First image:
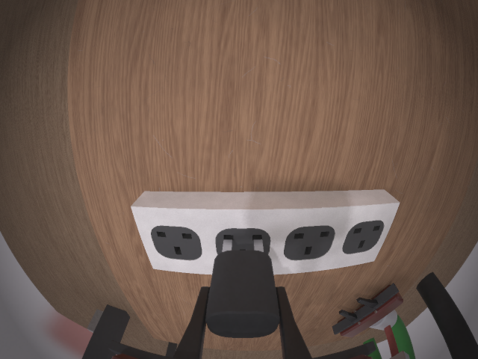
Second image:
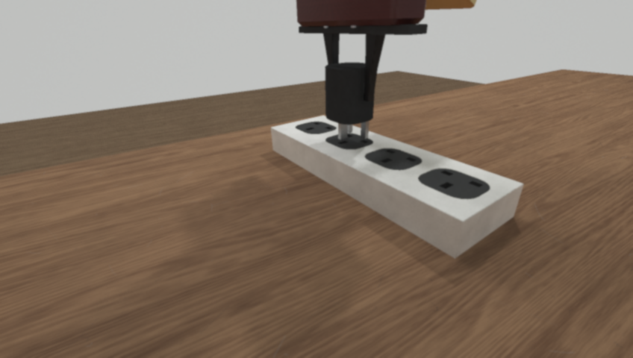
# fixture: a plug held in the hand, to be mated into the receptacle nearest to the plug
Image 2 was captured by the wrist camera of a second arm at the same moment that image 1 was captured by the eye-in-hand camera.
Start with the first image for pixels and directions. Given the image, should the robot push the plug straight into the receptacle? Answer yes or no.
Yes. It's lined up and straight, so slide it straight in.
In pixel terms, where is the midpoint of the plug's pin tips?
[242, 250]
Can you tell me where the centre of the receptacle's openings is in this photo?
[242, 246]
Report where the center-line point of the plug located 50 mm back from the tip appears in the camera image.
[242, 306]
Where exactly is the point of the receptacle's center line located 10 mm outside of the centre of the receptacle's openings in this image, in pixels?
[242, 255]
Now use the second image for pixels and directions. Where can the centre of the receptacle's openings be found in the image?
[348, 140]
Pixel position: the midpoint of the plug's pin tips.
[348, 137]
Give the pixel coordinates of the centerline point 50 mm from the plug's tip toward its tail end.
[349, 82]
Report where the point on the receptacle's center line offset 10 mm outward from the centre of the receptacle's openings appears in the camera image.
[349, 130]
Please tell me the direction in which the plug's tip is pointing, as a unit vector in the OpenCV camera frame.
[0.03, 0.89, 0.46]
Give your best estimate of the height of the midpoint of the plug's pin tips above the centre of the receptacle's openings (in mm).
4 mm
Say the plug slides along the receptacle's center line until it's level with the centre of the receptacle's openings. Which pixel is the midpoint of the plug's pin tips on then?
[348, 140]
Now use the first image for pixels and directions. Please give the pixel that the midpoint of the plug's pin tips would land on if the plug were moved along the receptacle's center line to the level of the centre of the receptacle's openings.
[242, 247]
